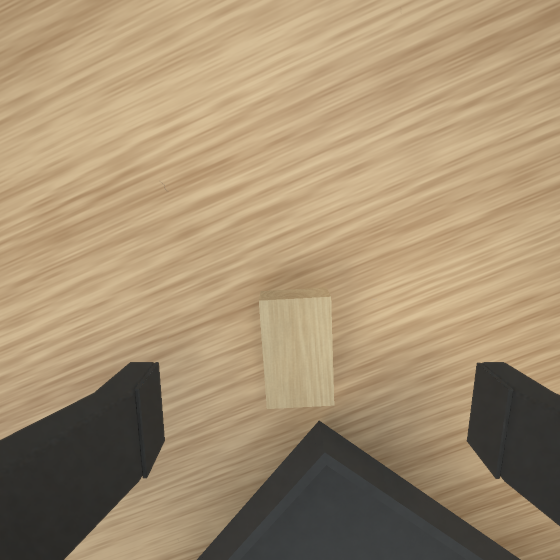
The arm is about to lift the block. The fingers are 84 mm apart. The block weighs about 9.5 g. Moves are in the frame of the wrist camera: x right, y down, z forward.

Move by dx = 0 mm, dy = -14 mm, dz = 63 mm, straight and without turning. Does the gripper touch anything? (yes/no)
yes

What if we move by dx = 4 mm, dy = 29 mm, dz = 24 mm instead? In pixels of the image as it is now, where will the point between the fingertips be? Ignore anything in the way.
[321, 465]
